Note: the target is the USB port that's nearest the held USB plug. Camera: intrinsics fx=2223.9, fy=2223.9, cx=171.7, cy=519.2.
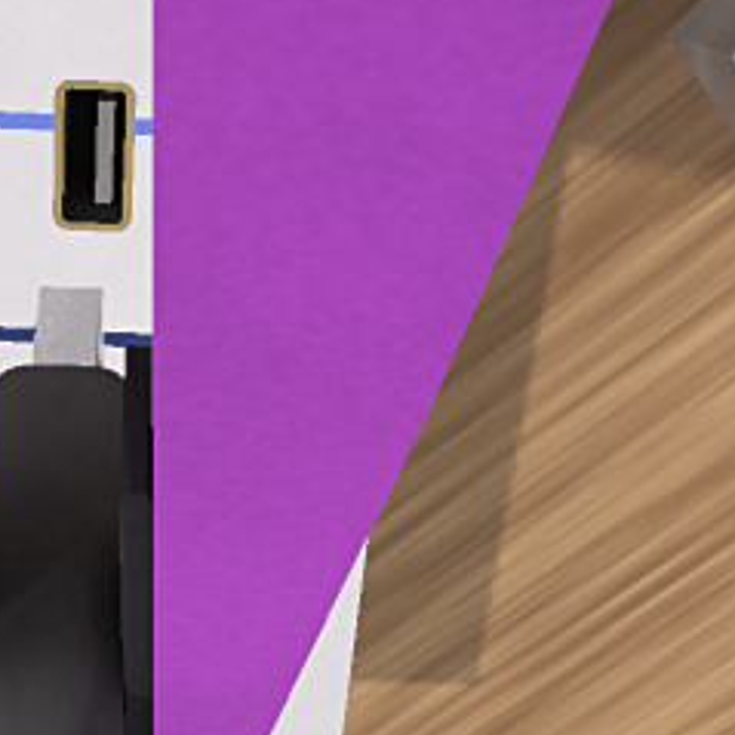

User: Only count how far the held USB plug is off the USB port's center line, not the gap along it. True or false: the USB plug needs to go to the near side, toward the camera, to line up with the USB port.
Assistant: False
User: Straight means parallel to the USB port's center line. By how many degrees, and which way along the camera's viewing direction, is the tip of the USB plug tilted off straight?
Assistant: 2° toward the camera
